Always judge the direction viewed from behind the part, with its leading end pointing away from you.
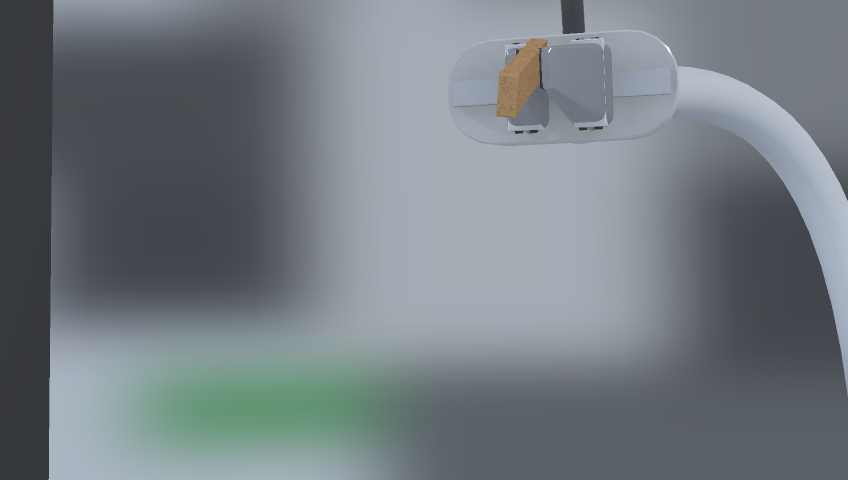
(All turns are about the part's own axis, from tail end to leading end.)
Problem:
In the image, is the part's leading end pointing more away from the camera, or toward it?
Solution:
toward
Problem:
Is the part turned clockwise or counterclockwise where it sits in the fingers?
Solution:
counterclockwise
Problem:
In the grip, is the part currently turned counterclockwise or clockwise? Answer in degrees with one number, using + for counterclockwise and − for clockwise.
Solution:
9.2
